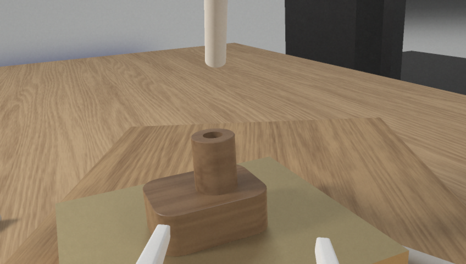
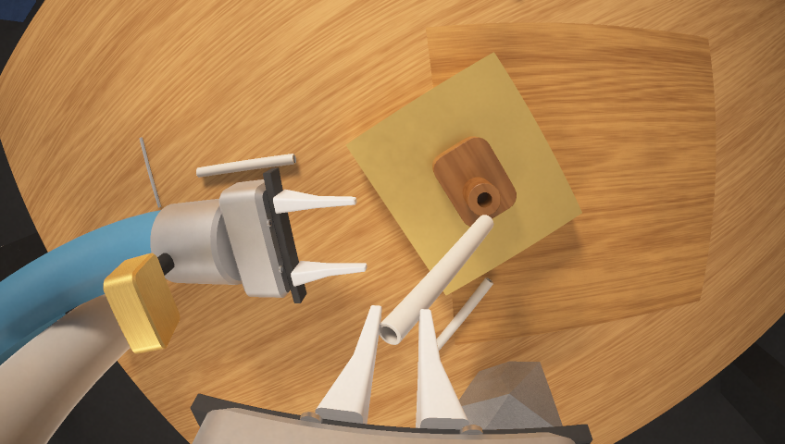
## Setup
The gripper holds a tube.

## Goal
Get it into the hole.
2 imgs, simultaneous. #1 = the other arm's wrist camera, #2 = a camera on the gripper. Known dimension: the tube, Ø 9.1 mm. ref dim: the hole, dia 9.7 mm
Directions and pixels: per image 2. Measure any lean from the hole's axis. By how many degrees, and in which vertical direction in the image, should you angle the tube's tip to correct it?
10° down
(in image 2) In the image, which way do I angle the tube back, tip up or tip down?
Tip down
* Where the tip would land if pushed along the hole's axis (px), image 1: (220, 139)
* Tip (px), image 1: (215, 60)
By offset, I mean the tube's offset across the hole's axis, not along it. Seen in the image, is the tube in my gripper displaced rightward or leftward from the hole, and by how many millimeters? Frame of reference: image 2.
Leftward, 5.9 mm
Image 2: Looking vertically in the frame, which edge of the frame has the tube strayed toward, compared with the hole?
The bottom edge
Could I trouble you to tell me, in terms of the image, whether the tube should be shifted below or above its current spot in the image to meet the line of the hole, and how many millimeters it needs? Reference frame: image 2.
Above, 5.1 mm
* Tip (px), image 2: (485, 223)
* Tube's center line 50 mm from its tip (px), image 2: (447, 268)
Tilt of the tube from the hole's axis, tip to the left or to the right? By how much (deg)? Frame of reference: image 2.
Right, 28 deg
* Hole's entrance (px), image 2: (484, 200)
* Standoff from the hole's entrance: 36.1 mm
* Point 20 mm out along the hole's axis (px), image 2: (491, 207)
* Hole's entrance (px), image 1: (212, 134)
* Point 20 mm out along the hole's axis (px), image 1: (209, 94)
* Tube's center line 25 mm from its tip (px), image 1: (215, 10)
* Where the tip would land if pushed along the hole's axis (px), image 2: (474, 207)
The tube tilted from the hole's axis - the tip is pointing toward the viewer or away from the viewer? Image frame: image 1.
Away
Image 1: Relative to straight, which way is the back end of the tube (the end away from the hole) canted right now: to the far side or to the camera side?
Camera side
